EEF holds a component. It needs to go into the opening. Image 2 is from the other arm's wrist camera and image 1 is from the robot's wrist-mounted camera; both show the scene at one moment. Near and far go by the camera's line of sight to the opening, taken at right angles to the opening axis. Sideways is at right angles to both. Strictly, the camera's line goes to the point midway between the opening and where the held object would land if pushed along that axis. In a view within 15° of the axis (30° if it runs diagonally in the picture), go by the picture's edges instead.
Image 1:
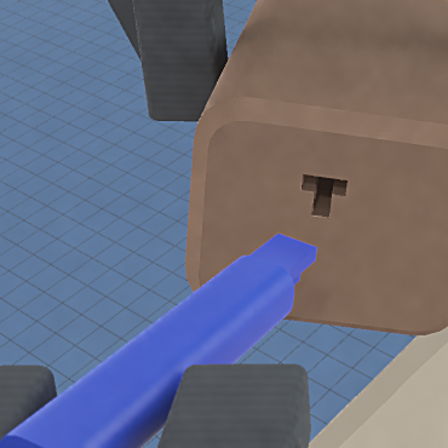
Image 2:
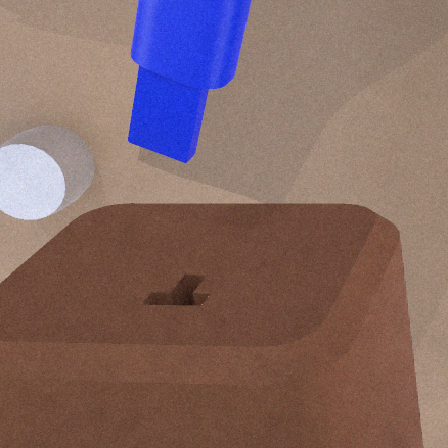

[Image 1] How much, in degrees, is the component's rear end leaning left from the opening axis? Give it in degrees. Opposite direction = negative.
23

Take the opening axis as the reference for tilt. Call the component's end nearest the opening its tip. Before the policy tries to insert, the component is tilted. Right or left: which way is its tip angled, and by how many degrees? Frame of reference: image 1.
Right, 23 degrees

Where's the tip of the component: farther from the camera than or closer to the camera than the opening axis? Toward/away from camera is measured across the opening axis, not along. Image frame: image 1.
Farther

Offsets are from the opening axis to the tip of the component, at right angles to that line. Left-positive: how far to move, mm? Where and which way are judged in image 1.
-1.4 mm

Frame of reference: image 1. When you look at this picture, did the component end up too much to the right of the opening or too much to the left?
left
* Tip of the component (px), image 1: [296, 258]
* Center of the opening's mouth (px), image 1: [322, 197]
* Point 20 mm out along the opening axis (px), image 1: [302, 301]
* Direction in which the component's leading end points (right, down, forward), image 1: [0.38, -0.31, 0.87]
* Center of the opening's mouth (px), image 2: [183, 288]
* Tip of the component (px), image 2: [169, 141]
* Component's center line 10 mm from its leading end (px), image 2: [193, 12]
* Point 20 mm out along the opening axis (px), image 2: [119, 33]
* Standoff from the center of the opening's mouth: 12.0 mm
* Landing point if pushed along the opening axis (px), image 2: [203, 285]
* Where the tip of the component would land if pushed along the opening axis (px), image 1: [309, 200]
